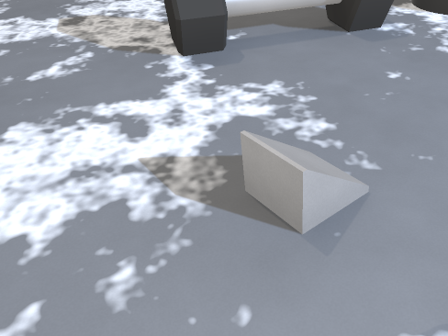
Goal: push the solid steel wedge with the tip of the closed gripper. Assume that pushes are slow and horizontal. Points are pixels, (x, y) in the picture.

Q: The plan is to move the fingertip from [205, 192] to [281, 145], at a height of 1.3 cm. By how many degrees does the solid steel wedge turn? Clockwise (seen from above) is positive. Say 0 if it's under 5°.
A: 56
